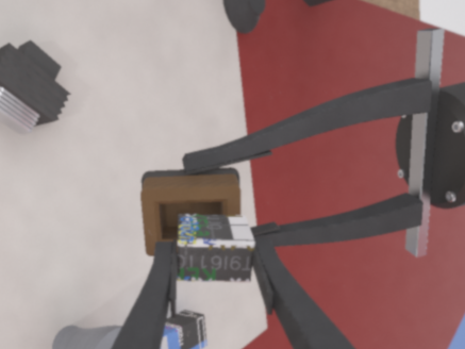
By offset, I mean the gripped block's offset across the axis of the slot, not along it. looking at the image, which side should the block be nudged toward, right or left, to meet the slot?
left
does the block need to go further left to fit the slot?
yes
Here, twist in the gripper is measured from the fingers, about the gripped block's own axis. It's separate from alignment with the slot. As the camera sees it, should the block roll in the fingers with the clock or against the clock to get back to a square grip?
against the clock
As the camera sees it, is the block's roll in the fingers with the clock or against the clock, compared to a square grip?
with the clock
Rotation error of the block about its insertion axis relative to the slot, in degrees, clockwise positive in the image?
+3.9
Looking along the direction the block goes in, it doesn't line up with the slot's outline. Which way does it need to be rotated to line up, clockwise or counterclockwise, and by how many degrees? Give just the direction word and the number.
counterclockwise 3.9
